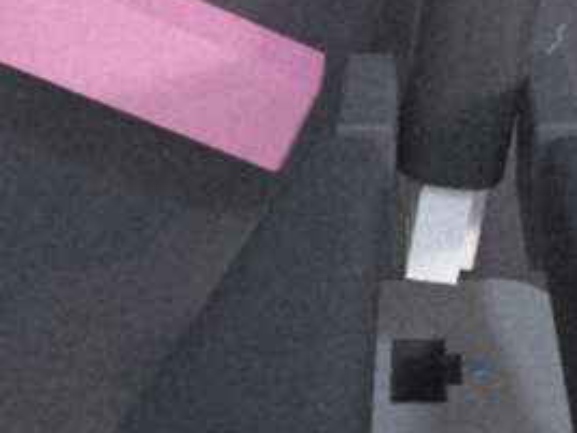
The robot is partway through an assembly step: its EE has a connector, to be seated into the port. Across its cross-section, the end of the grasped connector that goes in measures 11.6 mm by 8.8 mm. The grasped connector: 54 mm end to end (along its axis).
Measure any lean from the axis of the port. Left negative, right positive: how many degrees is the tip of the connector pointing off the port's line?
-9°
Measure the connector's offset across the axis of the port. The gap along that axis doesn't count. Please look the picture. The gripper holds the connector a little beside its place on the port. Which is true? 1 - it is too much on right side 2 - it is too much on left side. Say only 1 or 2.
1
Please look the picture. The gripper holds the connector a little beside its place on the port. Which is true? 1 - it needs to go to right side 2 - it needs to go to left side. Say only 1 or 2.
2
